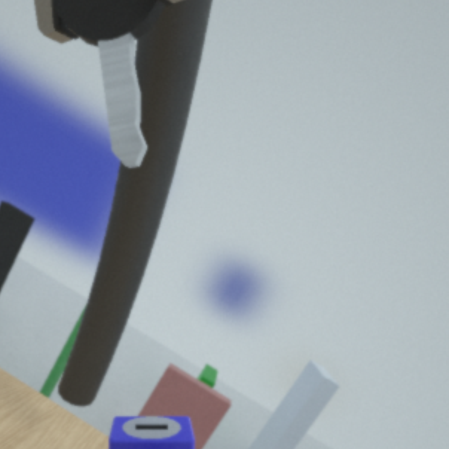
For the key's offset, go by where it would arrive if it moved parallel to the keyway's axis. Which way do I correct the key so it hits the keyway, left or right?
right

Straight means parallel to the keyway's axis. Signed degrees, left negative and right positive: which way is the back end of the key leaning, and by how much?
-7°

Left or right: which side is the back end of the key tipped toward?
Left
